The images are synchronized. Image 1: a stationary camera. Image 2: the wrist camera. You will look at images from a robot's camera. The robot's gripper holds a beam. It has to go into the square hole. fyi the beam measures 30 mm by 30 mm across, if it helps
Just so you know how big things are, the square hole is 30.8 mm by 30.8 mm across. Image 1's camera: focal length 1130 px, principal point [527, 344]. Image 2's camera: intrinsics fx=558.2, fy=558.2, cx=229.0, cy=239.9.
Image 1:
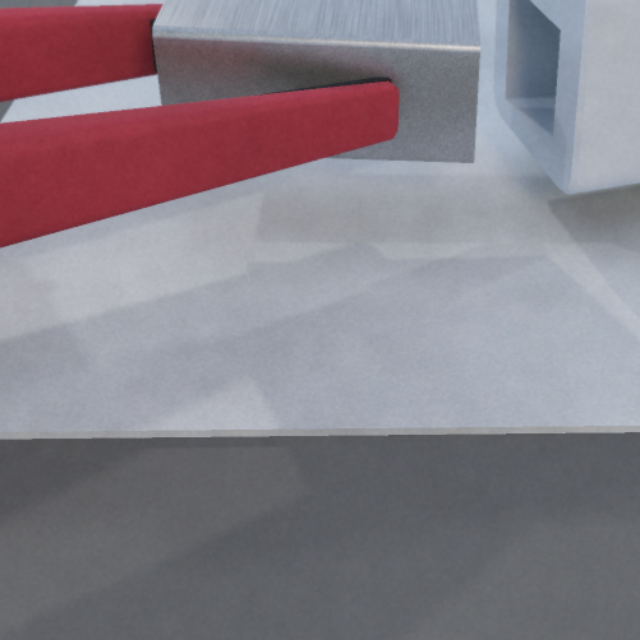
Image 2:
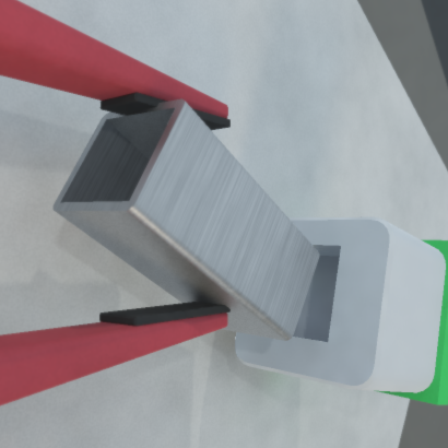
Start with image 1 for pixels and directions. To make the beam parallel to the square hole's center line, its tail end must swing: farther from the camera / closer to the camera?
Closer
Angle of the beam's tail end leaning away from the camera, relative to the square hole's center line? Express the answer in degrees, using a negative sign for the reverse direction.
16
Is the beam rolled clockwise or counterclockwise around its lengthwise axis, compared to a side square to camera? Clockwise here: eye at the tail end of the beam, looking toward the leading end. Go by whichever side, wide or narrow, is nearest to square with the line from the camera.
Clockwise
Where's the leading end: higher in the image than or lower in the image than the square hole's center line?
Lower
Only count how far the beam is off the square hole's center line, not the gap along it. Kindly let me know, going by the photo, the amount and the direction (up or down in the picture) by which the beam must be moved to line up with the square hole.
Up, 1 mm
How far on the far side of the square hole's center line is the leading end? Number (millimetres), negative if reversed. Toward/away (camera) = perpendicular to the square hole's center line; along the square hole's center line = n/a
-2
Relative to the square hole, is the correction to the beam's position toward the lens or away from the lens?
Away from the lens
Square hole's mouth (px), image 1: [530, 67]
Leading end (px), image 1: [474, 78]
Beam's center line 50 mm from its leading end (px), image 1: [256, 69]
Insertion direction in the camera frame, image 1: [0.93, -0.19, 0.32]
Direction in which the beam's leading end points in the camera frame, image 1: [0.99, 0.02, 0.10]
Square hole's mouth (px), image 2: [294, 289]
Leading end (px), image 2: [266, 290]
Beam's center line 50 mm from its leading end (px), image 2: [167, 201]
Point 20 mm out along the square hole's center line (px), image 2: [257, 279]
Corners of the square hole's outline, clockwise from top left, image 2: [265, 243], [341, 245], [327, 342], [251, 329]
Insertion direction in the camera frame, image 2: [0.65, 0.22, 0.73]
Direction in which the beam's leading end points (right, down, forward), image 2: [0.54, 0.51, 0.67]
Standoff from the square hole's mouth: 15 mm
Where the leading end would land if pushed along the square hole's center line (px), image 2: [293, 297]
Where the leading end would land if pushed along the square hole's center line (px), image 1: [535, 71]
